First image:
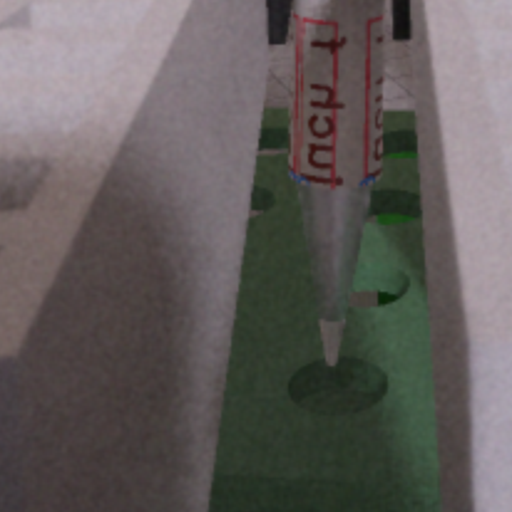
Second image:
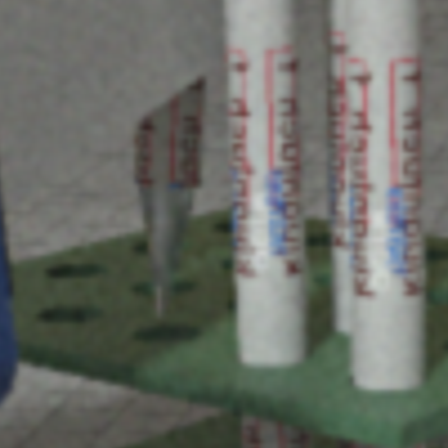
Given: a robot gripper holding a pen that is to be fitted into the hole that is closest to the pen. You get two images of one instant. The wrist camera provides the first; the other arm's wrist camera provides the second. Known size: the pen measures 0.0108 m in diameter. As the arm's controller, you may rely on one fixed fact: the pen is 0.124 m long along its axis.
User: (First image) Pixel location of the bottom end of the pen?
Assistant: (331, 363)
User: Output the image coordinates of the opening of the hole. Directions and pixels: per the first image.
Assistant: (338, 385)
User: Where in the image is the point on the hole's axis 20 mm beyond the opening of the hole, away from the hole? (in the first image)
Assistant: (332, 213)
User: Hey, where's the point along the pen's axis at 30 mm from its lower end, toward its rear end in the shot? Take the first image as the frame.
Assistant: (336, 97)
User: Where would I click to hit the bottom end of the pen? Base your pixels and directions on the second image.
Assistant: (162, 317)
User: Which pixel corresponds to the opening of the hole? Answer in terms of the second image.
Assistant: (168, 334)
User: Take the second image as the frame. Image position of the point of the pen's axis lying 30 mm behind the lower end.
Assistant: (170, 129)
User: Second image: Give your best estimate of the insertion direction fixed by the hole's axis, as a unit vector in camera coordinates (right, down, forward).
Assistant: [0.03, 0.92, 0.38]
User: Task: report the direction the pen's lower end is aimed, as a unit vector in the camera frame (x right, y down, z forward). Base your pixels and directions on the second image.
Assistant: [-0.07, 0.94, 0.34]
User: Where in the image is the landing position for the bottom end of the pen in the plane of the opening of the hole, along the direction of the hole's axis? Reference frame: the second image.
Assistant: (163, 334)
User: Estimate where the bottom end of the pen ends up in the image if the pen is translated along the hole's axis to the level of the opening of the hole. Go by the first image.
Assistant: (332, 387)
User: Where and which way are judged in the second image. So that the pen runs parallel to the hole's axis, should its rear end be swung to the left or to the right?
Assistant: left
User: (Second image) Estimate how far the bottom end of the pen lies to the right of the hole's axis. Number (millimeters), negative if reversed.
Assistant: -1
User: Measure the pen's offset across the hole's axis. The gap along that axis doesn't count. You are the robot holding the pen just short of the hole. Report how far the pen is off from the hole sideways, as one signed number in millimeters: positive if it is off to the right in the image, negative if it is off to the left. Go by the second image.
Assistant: -1 mm
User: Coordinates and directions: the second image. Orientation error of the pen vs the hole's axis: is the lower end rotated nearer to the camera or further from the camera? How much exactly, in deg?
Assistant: nearer, 2°
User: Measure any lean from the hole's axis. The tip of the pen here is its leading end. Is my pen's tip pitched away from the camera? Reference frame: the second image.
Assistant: No.
